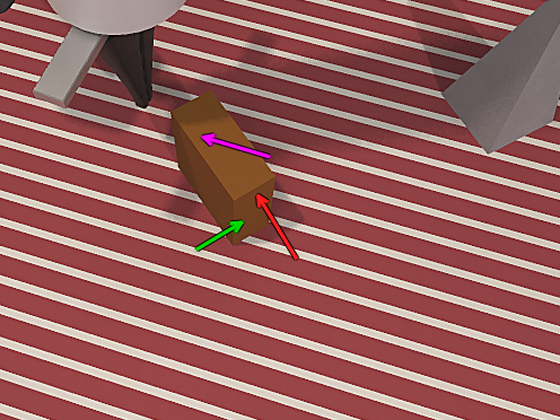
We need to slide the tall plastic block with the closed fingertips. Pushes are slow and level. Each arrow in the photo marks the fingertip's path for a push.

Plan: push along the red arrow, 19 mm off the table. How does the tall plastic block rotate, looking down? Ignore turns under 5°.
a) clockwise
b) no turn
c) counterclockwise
c
